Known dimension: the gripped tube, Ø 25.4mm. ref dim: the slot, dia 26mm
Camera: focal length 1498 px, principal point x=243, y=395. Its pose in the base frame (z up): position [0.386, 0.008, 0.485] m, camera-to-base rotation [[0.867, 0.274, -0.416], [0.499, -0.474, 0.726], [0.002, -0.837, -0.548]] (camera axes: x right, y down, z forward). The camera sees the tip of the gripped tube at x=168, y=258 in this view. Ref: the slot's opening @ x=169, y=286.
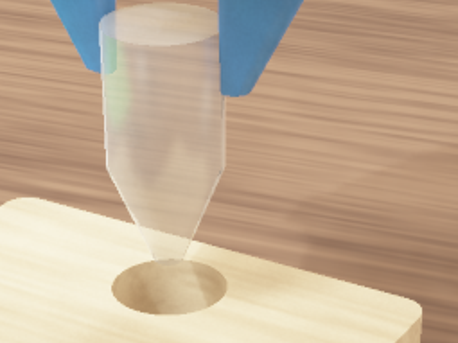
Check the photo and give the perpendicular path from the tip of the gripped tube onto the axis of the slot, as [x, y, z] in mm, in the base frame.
[0.1, -0.2, 0.0]
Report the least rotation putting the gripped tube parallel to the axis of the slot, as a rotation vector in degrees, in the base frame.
[0, 0, 0]
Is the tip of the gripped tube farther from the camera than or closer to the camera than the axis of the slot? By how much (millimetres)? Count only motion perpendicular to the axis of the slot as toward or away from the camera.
0.3 mm farther
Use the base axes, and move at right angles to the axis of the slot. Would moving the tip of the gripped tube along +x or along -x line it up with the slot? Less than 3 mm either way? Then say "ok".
ok
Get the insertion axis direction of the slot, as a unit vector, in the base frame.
[0.00, 0.00, -1.00]
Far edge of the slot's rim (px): x=168, y=259
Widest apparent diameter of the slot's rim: 116 px
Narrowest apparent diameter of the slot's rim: 56 px
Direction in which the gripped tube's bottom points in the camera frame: [0.00, 0.84, 0.55]
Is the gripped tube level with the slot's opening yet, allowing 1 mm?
No
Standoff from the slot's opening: 6.8 mm
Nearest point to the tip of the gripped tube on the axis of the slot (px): x=168, y=259
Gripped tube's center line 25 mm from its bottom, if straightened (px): x=165, y=154
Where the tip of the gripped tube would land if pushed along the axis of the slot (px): x=169, y=285
